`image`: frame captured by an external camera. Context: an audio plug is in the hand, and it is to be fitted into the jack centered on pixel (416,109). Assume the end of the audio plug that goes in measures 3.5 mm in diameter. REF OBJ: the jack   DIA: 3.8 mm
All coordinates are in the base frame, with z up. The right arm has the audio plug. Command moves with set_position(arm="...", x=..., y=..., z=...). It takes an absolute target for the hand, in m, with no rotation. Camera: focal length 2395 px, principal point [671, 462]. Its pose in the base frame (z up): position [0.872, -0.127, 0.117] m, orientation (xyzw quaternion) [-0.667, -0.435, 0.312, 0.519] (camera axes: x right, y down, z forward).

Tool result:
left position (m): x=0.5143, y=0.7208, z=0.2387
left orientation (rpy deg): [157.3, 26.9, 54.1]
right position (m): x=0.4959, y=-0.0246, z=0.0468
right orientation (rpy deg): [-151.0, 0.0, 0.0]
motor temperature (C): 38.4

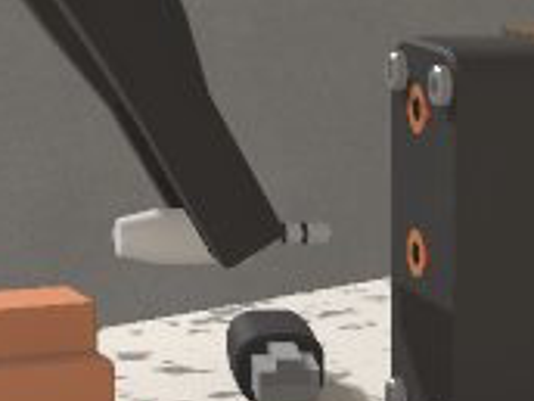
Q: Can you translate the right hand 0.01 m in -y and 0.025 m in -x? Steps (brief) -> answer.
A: Now at x=0.4959, y=-0.0246, z=0.0468
Move by x=-0.0250, y=-0.0100, z=0.0000
x: 0.4959 - 0.0250 = 0.4709
y: -0.0246 - 0.0100 = -0.0346
z: 0.0468 + 0.0000 = 0.0468
=> set_position(arm="right", x=0.4709, y=-0.0346, z=0.0468)
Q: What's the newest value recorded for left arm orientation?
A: [157.3, 26.9, 54.1]
